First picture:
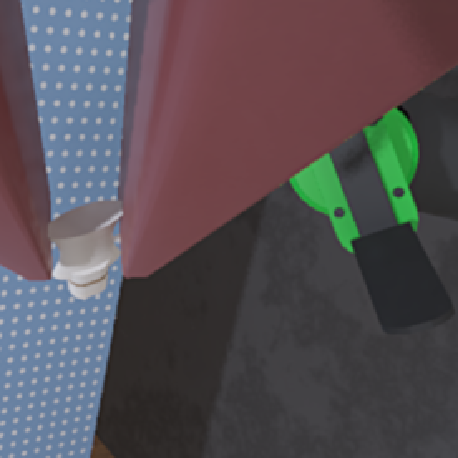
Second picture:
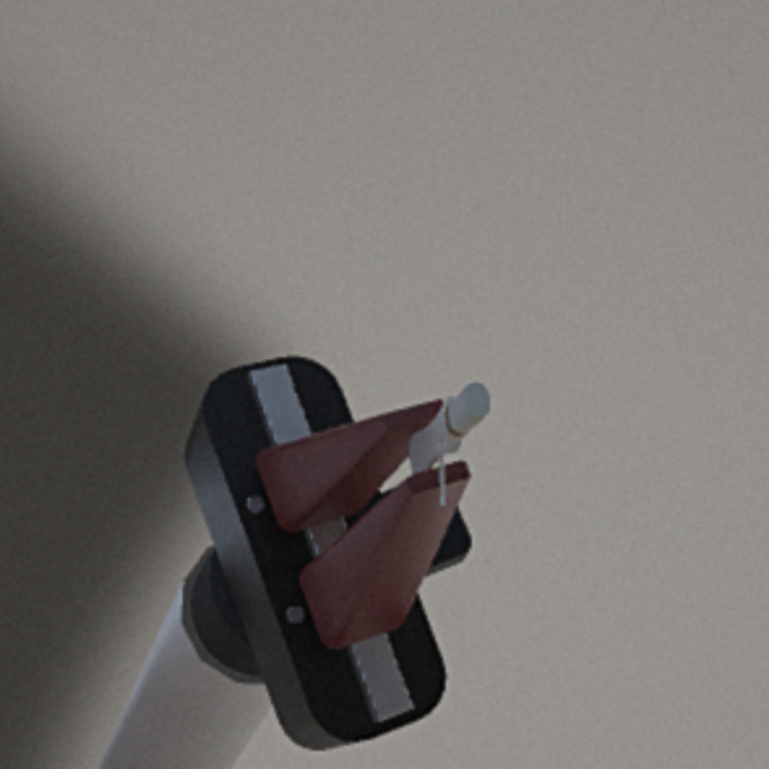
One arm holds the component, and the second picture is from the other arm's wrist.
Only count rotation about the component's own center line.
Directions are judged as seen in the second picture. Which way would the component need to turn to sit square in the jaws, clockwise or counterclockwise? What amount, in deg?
counterclockwise, 18°
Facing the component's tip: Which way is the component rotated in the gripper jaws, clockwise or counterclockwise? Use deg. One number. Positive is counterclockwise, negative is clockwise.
-18
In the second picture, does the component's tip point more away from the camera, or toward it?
toward
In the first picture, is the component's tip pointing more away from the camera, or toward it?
away
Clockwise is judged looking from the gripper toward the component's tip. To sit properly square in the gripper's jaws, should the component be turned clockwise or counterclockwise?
clockwise
